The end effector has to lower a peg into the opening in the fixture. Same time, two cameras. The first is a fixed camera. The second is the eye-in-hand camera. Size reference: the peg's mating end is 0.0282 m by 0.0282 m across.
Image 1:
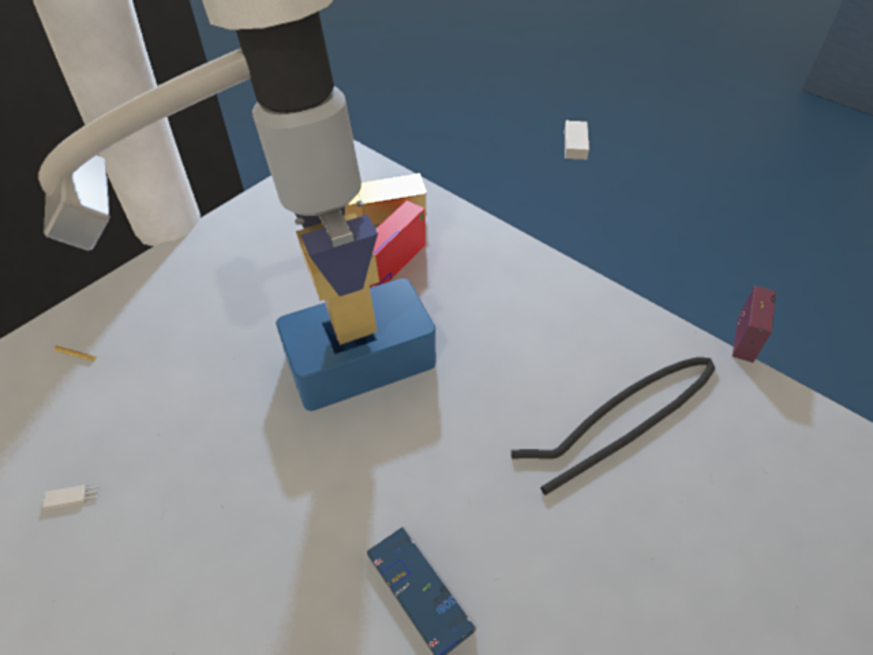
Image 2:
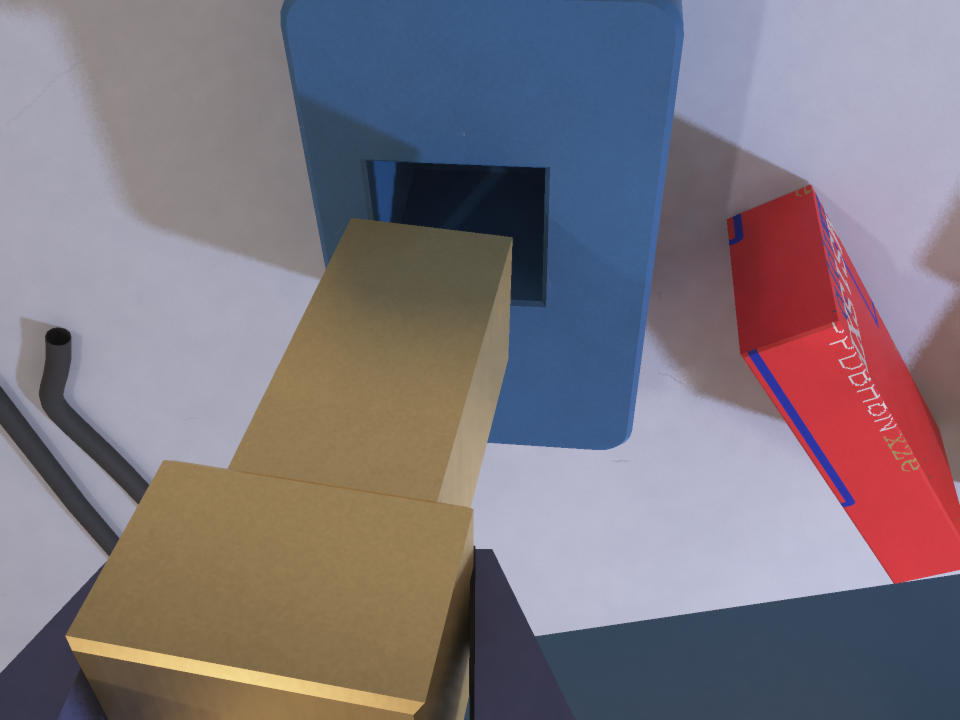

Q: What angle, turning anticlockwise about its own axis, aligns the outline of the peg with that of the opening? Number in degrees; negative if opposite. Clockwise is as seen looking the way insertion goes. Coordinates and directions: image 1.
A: 1
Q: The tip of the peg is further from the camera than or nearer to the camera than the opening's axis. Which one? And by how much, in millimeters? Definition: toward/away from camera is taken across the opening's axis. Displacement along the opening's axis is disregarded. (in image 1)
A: nearer, 2.6 mm
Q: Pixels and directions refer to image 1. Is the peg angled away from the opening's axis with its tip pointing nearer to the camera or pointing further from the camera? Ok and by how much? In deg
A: further, 5 deg
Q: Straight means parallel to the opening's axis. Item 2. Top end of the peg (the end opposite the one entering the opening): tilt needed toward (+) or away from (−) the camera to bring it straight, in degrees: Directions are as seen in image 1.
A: -5°
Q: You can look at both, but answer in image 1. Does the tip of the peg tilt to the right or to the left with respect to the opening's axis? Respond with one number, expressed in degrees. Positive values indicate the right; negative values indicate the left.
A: 2
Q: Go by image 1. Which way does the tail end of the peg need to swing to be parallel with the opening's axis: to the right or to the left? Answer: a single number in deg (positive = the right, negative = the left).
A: 2
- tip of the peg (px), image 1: [352, 323]
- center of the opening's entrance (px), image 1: [348, 331]
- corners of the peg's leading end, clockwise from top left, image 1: [328, 314], [364, 302], [377, 331], [340, 344]
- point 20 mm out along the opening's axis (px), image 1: [345, 313]
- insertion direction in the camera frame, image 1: [0.00, 0.64, 0.77]
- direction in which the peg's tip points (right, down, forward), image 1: [0.02, 0.56, 0.83]
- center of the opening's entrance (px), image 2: [458, 237]
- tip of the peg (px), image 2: [433, 291]
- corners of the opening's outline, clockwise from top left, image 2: [365, 163], [545, 170], [541, 304], [382, 295]
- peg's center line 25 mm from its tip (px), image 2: [398, 387]
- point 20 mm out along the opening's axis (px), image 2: [444, 311]
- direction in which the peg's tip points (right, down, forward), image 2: [0.19, -0.68, 0.71]
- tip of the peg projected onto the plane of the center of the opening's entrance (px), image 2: [441, 249]
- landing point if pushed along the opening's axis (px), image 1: [354, 333]
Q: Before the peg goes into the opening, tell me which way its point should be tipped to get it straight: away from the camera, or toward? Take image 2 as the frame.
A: Toward
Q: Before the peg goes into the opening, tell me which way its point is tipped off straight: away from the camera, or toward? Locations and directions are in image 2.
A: Away
